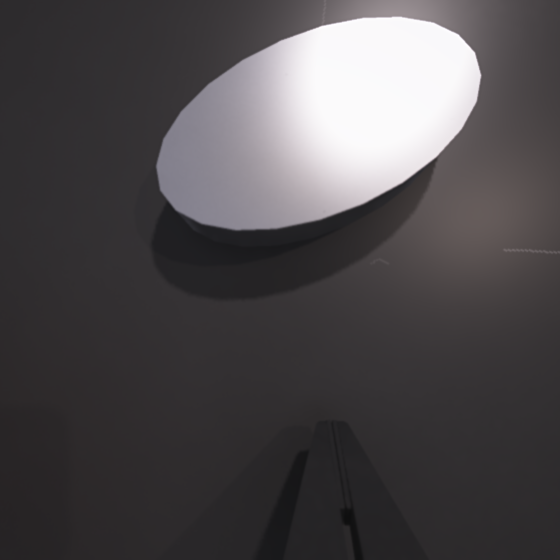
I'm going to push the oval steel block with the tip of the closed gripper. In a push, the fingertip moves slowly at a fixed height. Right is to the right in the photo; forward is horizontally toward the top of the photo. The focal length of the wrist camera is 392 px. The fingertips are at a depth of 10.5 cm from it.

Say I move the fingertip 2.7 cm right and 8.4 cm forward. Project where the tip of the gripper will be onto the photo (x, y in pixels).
(417, 133)

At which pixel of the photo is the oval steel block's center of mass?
(317, 138)

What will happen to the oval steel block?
It slides, and turns counterclockwise by about 20° (seen from above).

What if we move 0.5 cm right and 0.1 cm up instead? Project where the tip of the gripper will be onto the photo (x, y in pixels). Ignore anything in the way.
(350, 428)
